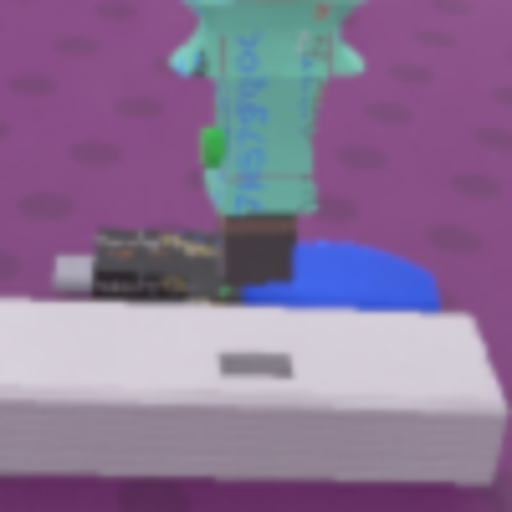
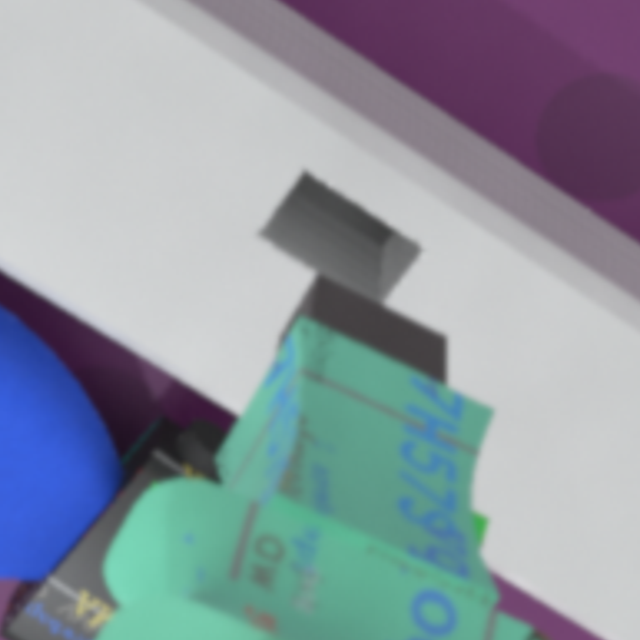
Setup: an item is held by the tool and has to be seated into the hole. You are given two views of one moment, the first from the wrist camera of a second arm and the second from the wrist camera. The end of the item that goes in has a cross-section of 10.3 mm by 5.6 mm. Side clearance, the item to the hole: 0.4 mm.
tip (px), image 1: [254, 277]
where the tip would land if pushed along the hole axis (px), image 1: [243, 368]
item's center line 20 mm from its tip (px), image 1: [262, 151]

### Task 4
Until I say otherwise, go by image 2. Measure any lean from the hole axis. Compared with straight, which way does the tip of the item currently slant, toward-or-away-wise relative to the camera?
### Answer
Toward the camera

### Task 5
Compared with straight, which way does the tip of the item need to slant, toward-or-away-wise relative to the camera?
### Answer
Away from the camera
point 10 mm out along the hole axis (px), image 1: [262, 308]
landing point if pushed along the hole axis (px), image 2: [372, 245]

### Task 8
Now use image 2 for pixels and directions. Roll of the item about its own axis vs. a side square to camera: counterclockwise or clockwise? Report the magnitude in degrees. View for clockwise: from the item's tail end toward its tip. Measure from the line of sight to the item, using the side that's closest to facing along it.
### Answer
23° clockwise
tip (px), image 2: [363, 334]
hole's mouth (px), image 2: [341, 242]

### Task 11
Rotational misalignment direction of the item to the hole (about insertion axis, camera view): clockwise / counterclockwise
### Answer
counterclockwise

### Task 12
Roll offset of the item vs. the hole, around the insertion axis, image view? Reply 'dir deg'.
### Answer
ccw 6
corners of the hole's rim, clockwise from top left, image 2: [304, 170], [425, 249], [377, 312], [257, 235]

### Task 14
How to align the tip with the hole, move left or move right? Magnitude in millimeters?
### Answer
2 mm left

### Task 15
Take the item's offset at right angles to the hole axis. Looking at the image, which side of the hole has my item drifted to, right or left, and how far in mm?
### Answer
Right, 2 mm
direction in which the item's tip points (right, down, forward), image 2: [0.01, -0.49, 0.87]
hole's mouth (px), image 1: [255, 364]
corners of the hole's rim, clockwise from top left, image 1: [218, 351], [289, 353], [294, 377], [221, 375]
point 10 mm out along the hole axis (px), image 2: [334, 295]

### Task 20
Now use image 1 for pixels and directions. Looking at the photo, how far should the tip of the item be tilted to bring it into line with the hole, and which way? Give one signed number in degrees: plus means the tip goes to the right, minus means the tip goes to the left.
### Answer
-3°

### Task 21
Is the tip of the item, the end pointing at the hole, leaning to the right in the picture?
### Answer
Yes
